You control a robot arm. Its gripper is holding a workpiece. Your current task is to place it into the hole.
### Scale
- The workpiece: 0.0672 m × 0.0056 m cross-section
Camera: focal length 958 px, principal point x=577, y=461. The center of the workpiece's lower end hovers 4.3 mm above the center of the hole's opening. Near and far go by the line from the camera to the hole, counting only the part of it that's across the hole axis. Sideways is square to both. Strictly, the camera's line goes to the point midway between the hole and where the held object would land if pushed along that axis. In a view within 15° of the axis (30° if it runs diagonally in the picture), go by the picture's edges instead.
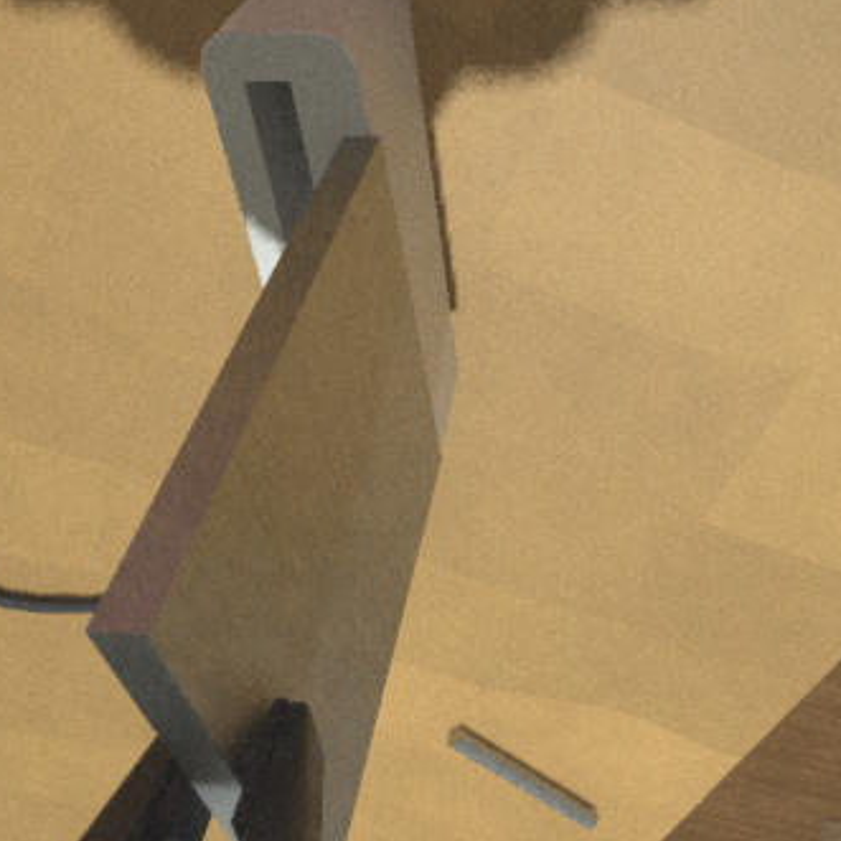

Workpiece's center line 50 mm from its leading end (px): x=322, y=547

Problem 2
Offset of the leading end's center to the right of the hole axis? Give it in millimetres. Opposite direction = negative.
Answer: 15.3

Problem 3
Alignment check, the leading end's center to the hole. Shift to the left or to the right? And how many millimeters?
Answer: Left, 15.3 mm
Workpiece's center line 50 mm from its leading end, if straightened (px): x=332, y=531
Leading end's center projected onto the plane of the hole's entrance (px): x=404, y=306
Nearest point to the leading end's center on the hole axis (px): x=309, y=296
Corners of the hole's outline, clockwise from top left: x=243, y=81, x=289, y=81, x=369, y=435, x=334, y=435

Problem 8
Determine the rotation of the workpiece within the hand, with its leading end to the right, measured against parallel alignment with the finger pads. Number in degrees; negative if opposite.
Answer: 3
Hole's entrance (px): x=315, y=282

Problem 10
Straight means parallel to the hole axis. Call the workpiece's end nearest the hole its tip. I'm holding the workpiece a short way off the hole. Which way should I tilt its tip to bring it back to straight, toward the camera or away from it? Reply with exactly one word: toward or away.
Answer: away

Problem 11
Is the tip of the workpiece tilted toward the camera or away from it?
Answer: toward
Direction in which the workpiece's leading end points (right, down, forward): [0.08, -0.72, 0.69]
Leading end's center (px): x=400, y=320
